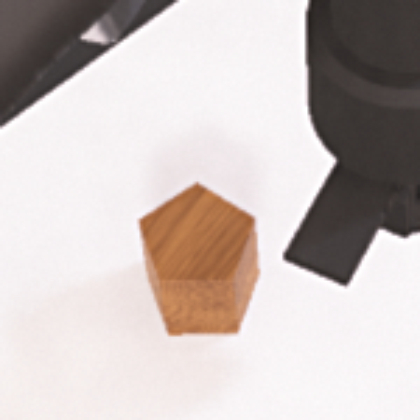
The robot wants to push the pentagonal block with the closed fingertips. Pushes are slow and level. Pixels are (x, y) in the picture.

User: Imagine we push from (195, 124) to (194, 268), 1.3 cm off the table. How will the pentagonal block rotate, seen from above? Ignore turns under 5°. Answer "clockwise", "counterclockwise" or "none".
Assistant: none
